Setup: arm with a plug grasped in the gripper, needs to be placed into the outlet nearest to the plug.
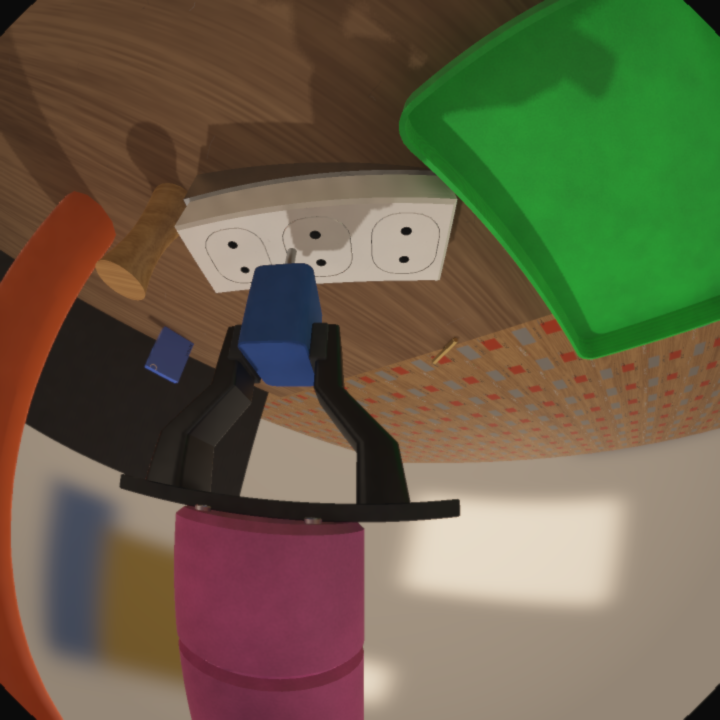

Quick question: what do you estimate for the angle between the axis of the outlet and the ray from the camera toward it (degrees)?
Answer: 43
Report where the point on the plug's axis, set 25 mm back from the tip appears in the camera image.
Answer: (289, 307)
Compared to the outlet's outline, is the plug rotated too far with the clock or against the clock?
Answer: with
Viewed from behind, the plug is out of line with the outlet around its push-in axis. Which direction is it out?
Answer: Clockwise
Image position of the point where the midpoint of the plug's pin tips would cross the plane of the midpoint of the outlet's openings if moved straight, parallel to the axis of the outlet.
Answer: (298, 250)
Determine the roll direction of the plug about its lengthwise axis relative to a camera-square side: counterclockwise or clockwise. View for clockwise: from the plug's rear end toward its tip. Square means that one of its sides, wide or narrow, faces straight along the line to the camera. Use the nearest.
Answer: counterclockwise
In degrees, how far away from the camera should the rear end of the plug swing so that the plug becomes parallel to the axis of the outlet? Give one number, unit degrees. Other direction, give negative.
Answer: -1
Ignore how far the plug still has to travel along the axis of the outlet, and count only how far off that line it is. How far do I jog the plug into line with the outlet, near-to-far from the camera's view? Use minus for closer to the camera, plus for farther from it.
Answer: -3 mm
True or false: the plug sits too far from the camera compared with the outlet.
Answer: True
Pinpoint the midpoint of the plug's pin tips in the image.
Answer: (295, 264)
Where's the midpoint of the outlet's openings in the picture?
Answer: (318, 249)
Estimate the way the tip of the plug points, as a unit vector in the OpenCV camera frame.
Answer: [-0.01, -0.90, 0.43]
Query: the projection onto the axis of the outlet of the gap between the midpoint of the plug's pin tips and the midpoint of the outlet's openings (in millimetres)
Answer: 10
